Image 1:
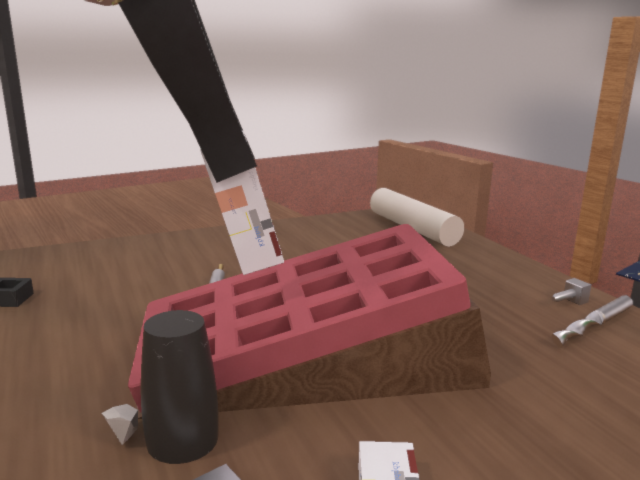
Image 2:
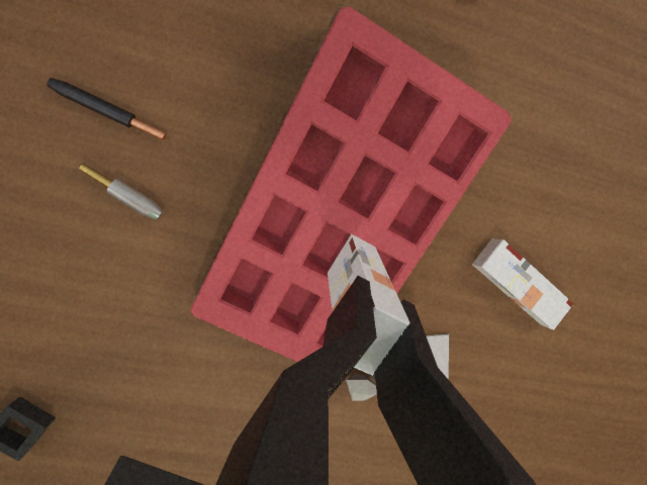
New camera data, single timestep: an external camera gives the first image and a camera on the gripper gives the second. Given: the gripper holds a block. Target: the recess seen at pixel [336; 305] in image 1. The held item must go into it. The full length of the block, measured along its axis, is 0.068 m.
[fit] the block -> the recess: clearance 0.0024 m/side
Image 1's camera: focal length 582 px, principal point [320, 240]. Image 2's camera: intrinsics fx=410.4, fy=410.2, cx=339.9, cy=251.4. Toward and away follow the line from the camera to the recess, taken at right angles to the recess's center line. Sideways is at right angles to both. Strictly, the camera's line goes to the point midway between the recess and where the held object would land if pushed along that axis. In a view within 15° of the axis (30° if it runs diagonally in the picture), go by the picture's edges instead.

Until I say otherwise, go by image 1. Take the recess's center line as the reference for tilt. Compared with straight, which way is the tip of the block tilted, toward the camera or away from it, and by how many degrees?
Away from the camera, 2°
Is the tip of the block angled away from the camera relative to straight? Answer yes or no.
yes
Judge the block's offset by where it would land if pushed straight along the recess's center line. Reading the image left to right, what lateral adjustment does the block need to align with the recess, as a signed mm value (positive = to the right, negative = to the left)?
+30 mm
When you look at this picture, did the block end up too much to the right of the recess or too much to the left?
left
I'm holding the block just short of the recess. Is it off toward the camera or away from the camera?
It's off away from the camera.
